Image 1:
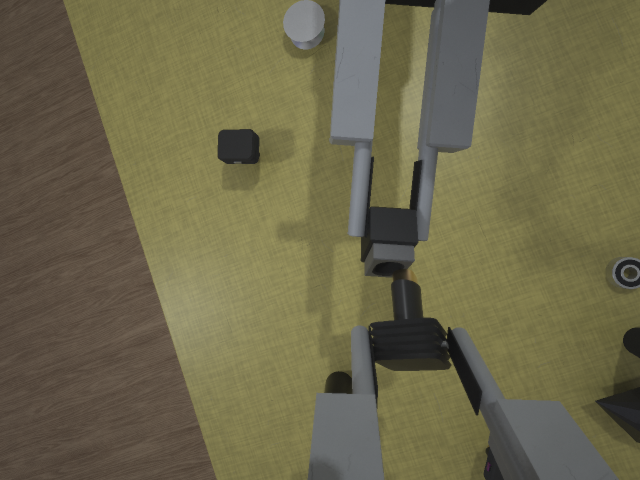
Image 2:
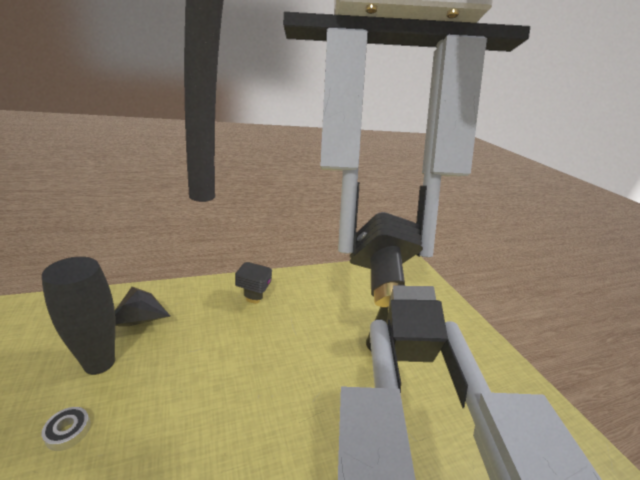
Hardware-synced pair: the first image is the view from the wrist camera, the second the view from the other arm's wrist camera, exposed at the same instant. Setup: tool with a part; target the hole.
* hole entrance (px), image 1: (387, 269)
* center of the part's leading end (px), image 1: (404, 275)
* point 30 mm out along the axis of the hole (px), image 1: (389, 340)
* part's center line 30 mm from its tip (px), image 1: (411, 344)
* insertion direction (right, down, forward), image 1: [0.05, -0.91, 0.40]
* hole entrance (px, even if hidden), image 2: (409, 298)
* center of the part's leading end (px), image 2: (388, 301)
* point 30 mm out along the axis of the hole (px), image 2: (403, 244)
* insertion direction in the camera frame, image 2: [-0.06, 0.79, -0.60]
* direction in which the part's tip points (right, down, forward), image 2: [-0.03, 0.84, -0.53]
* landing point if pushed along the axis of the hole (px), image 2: (388, 302)
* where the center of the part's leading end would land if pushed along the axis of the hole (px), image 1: (404, 273)

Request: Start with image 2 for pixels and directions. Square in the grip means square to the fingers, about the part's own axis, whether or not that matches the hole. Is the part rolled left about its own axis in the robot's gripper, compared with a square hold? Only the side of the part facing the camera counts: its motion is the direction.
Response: no

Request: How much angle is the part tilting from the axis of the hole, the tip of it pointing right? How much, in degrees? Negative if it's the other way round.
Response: 0

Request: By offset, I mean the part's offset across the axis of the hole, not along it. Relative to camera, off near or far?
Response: Far

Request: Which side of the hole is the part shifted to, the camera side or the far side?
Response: The far side, 3 mm.

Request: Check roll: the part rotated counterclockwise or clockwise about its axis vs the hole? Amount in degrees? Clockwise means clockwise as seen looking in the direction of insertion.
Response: counterclockwise, 30°

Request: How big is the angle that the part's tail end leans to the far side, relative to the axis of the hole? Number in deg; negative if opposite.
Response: -5

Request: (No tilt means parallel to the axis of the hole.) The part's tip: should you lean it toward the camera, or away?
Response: toward

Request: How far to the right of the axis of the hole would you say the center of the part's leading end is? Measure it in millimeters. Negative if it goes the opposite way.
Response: -9
